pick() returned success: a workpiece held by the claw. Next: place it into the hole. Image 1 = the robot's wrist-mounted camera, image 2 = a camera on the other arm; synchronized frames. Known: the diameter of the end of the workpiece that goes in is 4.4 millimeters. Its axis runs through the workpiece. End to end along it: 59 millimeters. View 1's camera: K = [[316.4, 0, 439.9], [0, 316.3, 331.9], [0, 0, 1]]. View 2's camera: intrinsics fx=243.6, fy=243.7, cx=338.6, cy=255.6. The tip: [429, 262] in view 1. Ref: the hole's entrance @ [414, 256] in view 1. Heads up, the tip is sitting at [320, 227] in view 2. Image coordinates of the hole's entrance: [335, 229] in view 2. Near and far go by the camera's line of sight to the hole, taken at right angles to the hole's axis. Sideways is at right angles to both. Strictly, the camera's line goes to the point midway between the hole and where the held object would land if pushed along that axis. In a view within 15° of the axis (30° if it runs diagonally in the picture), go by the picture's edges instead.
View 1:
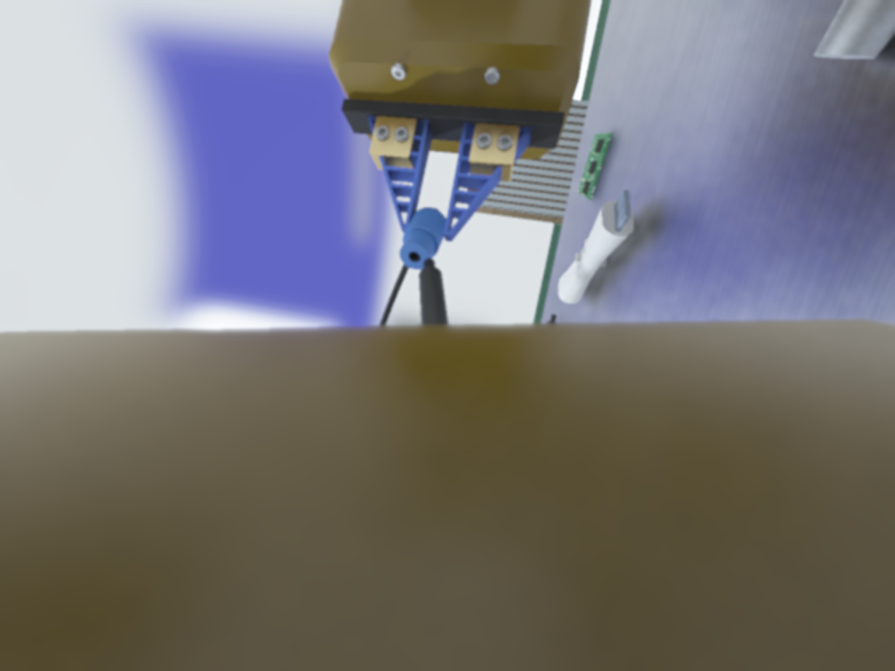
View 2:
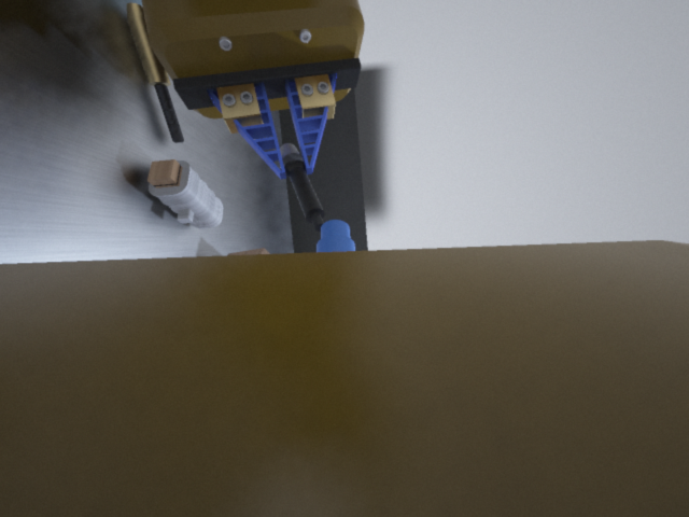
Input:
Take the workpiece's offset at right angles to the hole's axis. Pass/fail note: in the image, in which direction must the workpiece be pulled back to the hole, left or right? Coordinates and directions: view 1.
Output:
Left
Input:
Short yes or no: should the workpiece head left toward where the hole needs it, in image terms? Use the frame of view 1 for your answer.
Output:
Yes
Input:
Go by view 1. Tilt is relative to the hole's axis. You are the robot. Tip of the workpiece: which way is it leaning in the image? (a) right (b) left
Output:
b
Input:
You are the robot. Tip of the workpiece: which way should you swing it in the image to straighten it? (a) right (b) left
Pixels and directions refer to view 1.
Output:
a
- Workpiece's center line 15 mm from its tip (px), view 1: [431, 291]
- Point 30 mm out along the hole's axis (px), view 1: [386, 314]
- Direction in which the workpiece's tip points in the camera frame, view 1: [-0.08, -0.76, 0.64]
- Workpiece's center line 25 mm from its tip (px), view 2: [304, 190]
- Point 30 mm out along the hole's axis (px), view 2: [333, 180]
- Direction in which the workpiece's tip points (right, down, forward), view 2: [0.34, 0.76, -0.55]
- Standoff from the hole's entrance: 2 mm
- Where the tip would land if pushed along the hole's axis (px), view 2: [320, 230]
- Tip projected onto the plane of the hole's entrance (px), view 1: [430, 260]
